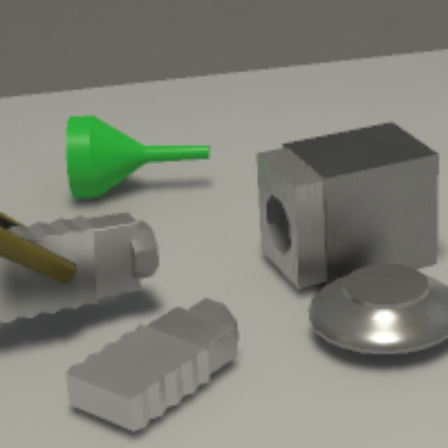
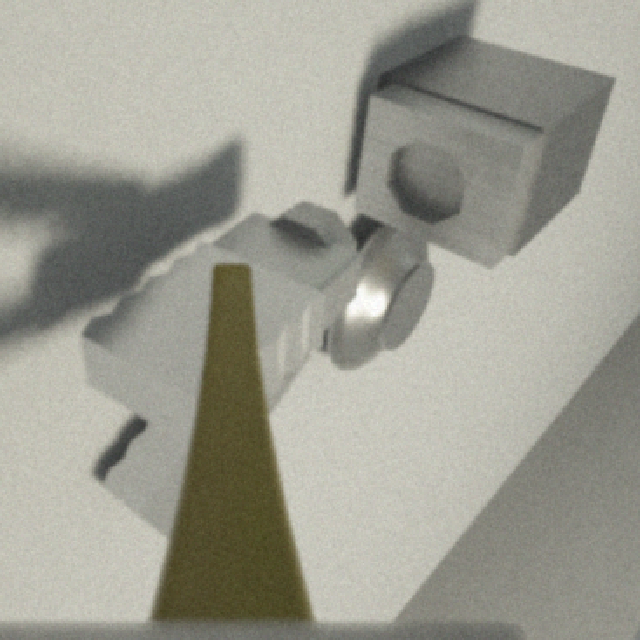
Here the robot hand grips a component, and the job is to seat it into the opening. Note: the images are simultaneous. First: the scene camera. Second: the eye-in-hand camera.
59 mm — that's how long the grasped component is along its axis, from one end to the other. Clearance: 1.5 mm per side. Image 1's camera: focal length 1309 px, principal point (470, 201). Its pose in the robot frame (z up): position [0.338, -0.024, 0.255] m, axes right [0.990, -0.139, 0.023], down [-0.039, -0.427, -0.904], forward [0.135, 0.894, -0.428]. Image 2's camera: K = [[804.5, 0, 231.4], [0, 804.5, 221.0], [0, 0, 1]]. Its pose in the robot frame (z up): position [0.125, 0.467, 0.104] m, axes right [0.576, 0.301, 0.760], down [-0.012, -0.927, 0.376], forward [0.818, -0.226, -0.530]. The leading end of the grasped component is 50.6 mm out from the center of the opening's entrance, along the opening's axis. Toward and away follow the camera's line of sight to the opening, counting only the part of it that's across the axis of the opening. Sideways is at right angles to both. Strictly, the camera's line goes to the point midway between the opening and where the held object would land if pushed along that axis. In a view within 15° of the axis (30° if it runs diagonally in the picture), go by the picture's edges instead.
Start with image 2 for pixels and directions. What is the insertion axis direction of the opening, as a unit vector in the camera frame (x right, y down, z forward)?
[0.65, -0.38, 0.66]
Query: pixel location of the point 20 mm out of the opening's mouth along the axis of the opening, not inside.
(386, 210)
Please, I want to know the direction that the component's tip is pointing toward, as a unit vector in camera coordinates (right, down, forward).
[0.60, -0.43, 0.67]
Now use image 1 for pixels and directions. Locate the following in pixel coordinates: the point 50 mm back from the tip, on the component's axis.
(14, 273)
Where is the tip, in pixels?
(149, 248)
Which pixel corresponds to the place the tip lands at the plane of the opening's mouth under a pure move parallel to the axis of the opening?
(273, 219)
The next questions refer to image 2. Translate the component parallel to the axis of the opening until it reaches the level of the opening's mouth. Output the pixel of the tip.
(428, 166)
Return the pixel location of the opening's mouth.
(424, 183)
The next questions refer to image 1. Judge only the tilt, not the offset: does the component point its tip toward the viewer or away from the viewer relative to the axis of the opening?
away
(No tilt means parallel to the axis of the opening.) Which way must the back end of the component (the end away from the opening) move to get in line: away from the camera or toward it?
Away from the camera
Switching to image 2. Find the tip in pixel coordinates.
(318, 241)
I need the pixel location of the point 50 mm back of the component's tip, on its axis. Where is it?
(174, 364)
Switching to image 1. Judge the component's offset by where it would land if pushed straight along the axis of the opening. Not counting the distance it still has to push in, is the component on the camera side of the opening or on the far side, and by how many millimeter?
On the far side, 4 mm.
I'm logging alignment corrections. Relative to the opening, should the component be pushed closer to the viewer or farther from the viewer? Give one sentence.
It should be pushed closer to the viewer.
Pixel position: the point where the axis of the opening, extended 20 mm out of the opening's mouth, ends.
(230, 236)
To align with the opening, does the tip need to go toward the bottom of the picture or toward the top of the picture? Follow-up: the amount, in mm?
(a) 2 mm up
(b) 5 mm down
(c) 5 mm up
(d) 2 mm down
d
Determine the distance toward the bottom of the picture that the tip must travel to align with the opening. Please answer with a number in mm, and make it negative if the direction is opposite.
2
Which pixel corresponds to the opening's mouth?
(278, 225)
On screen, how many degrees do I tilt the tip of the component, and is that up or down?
2°, up
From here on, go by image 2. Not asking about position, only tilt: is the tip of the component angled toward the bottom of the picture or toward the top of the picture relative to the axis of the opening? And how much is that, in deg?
up, 4°
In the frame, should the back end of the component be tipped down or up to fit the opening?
up
